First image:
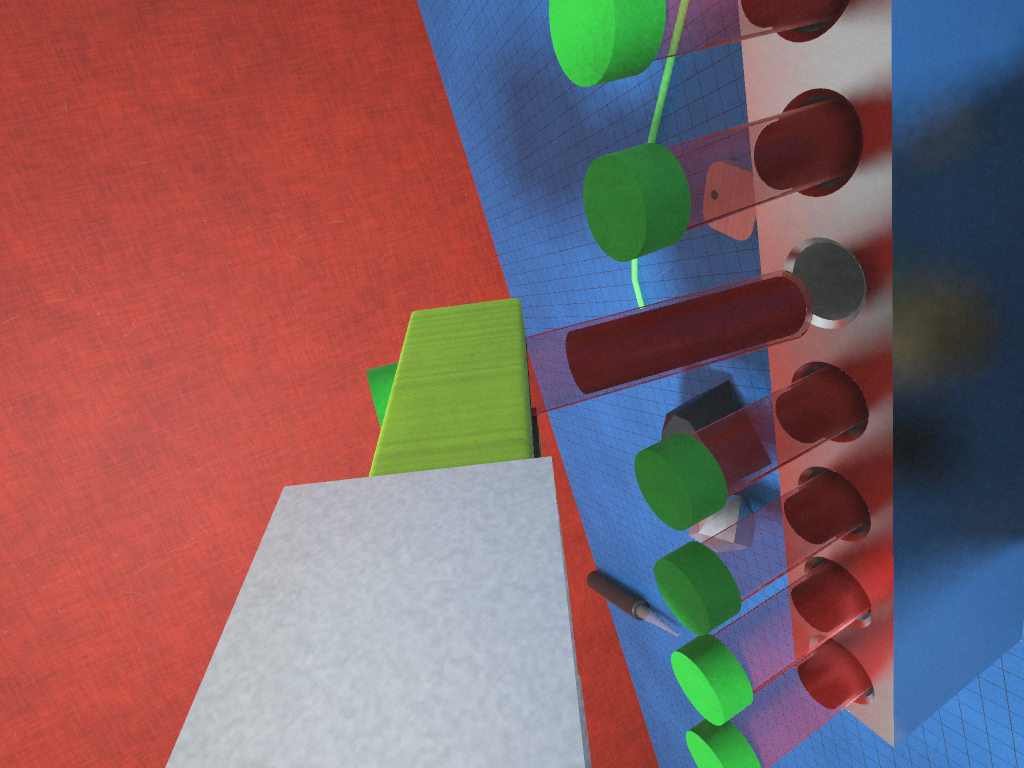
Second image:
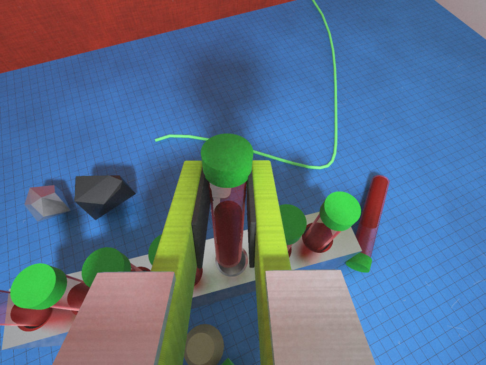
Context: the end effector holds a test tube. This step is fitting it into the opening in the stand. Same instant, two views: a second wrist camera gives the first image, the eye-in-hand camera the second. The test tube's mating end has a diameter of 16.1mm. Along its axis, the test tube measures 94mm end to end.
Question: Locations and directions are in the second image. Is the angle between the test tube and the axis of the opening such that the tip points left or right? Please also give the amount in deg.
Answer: 0.9 deg left

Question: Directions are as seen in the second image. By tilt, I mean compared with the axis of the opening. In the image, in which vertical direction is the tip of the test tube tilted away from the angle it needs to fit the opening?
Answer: Down

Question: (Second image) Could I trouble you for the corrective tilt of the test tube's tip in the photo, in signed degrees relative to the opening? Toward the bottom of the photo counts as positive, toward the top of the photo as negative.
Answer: -10.0°

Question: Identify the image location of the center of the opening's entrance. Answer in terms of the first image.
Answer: (821, 284)

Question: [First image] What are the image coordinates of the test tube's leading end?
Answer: (789, 304)

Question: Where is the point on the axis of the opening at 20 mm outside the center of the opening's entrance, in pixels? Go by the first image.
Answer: (757, 312)

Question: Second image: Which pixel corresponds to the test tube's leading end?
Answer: (228, 256)

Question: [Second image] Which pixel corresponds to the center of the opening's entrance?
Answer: (231, 259)

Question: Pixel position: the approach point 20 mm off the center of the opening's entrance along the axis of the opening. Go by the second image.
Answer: (231, 252)

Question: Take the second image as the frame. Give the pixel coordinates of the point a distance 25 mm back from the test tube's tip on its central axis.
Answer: (228, 237)

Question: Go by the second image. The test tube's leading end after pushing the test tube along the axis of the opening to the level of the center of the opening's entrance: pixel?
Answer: (229, 259)

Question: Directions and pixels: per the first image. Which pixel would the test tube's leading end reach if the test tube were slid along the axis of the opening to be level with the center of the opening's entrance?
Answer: (820, 290)
